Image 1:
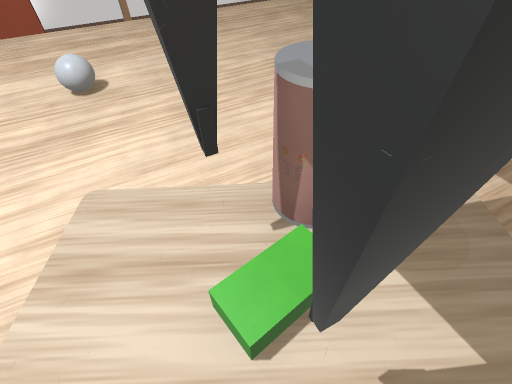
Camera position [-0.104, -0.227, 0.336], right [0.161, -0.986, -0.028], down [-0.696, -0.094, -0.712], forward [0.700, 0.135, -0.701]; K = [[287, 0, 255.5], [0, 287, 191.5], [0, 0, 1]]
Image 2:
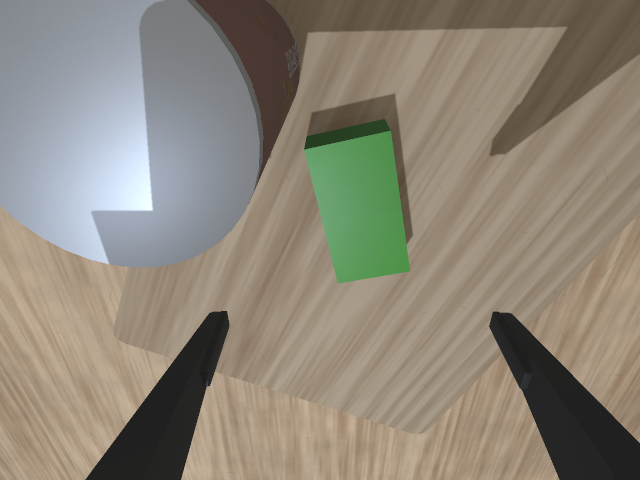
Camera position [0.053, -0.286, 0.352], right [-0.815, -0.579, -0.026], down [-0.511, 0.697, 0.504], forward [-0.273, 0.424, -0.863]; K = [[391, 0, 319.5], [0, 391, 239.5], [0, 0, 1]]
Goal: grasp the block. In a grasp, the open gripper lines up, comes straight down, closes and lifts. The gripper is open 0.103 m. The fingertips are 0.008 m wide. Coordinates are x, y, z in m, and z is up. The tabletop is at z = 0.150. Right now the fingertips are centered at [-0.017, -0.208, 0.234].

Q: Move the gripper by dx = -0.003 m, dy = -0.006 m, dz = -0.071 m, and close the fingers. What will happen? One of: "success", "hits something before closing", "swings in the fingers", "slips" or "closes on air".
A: success

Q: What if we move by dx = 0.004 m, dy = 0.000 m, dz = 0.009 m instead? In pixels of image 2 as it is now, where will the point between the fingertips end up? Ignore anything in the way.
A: [350, 329]

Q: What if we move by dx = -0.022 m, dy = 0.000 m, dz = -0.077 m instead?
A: [379, 245]

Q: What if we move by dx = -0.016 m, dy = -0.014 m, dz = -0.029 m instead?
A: [400, 272]

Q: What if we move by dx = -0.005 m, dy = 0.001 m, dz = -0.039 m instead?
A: [359, 270]
